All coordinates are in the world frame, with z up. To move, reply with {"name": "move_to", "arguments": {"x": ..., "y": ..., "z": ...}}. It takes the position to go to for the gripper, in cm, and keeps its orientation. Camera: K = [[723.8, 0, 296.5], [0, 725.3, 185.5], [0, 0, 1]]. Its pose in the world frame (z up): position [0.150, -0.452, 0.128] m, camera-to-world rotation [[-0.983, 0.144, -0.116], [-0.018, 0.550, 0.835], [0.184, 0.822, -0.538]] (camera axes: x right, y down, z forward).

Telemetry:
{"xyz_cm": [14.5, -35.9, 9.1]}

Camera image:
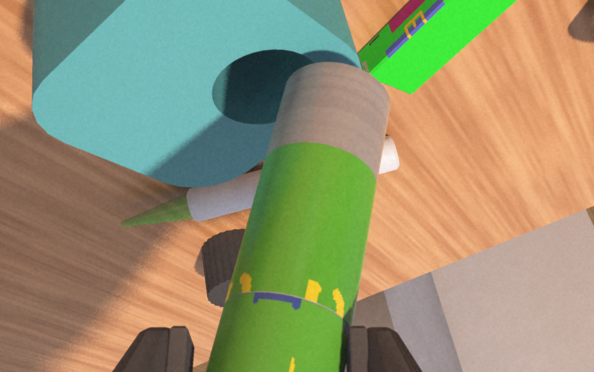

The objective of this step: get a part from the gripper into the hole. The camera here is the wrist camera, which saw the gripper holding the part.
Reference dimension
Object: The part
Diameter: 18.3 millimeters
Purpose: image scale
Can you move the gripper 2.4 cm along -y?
{"name": "move_to", "arguments": {"x": 14.5, "y": -38.3, "z": 9.1}}
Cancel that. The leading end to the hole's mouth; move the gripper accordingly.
{"name": "move_to", "arguments": {"x": 15.6, "y": -35.7, "z": 8.5}}
